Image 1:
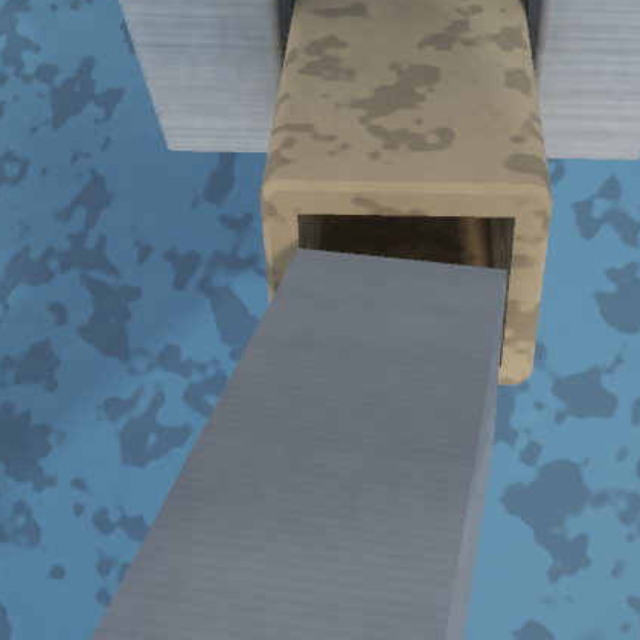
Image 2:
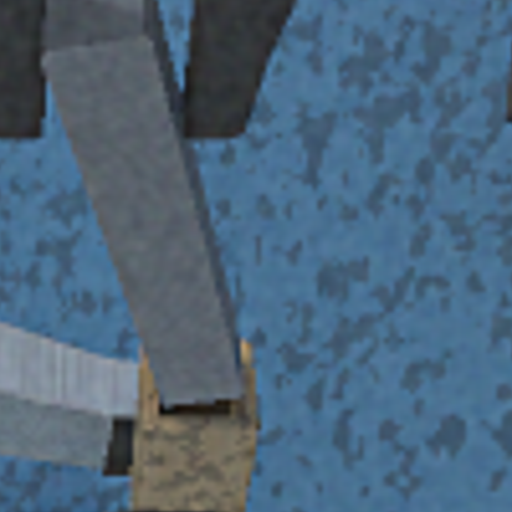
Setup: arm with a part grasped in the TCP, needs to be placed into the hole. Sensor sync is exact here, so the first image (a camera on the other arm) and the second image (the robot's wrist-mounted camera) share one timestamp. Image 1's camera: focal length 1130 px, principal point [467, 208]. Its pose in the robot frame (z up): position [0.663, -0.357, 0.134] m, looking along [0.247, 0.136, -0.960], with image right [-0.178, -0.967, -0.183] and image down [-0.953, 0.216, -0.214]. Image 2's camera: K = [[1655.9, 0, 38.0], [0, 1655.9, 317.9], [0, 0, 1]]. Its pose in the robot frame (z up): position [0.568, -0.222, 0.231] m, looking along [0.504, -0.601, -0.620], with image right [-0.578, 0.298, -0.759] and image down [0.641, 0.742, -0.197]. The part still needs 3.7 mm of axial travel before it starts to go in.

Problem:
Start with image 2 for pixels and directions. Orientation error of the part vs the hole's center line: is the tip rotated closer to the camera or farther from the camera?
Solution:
Farther
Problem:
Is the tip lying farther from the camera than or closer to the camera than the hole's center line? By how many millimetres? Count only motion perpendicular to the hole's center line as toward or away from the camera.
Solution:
Closer, 0.2 mm
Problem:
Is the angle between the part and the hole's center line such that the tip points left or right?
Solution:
Right
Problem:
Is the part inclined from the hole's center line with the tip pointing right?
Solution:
Yes
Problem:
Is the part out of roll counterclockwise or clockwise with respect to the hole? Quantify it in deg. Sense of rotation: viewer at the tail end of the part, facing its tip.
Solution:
0°
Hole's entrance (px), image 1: [405, 295]
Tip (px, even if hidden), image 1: [401, 342]
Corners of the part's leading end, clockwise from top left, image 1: [313, 254], [495, 273], [484, 424], [313, 405]
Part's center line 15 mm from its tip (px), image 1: [342, 533]
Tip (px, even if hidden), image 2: [202, 368]
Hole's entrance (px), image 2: [199, 383]
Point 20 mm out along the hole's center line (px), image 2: [211, 288]
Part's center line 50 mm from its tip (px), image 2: [138, 155]
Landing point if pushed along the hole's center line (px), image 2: [199, 384]
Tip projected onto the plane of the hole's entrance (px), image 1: [402, 295]
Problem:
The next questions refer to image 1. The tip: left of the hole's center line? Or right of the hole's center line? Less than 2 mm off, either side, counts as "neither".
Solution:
neither
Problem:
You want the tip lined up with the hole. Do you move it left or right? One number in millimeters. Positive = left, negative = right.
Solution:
-0.2
